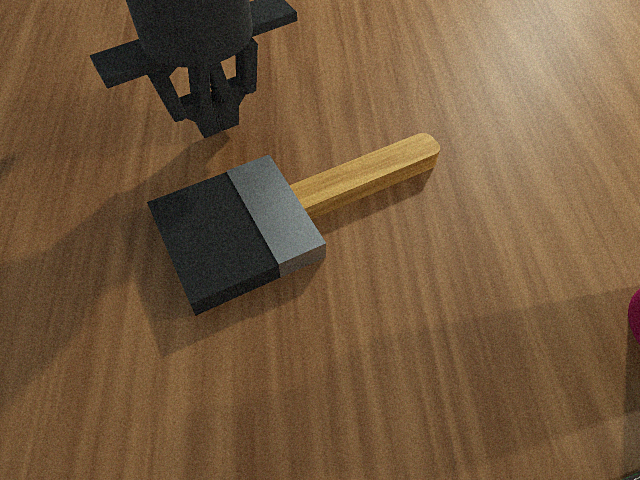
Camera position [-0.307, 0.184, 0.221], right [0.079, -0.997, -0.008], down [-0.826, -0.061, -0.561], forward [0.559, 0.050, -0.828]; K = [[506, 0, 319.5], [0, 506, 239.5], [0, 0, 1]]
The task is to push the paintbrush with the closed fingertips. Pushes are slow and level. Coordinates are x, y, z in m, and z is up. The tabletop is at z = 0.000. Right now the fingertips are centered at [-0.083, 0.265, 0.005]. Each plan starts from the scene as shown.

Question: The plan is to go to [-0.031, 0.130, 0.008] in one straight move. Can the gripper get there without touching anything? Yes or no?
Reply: Yes

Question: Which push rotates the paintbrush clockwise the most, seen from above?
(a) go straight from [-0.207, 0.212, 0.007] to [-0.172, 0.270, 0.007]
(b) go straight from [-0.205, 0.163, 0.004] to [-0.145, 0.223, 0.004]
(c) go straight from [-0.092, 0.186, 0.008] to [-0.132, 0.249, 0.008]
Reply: (a)

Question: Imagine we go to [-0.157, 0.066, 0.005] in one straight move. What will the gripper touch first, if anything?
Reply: The paintbrush

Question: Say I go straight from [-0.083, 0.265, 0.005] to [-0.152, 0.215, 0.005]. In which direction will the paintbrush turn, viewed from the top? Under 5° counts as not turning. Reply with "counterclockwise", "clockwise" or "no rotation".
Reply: no rotation

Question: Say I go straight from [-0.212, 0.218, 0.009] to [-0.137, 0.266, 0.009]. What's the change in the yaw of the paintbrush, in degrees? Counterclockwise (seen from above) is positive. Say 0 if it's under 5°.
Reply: -39

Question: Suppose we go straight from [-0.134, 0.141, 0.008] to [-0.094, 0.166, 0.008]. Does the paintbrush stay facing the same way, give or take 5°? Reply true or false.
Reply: false
